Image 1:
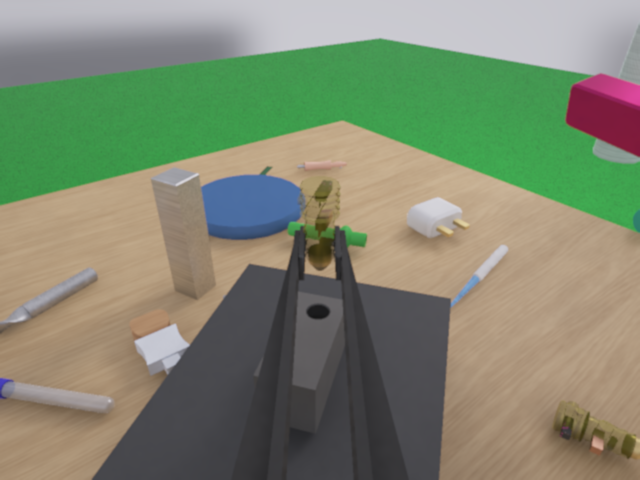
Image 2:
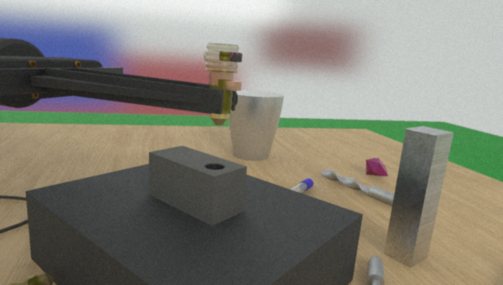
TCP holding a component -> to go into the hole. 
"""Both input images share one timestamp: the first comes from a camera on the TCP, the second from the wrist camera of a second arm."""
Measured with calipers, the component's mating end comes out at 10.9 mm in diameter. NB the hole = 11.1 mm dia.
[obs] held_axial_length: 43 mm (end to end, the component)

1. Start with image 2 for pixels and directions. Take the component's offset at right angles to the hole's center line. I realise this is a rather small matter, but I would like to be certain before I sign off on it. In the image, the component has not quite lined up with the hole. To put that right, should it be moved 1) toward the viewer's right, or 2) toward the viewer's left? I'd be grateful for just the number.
2
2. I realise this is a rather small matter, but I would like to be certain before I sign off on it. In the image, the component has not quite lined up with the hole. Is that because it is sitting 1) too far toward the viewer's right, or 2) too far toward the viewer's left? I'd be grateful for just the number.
1
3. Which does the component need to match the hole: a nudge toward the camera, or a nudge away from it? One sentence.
It needs a nudge away from the camera.
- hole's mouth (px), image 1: (318, 311)
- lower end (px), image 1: (320, 268)
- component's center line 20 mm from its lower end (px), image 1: (320, 231)
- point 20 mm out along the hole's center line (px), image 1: (318, 278)
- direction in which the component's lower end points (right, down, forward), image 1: [0.00, 0.85, 0.53]
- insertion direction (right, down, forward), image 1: [0.00, 0.85, 0.53]
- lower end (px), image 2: (218, 124)
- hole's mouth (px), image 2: (214, 166)
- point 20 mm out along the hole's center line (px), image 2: (216, 132)
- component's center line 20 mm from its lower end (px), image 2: (220, 88)
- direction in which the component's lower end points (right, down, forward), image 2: [-0.07, 0.97, 0.23]
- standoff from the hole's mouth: 25 mm
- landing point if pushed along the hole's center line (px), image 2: (216, 167)
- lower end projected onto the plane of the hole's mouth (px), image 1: (320, 308)
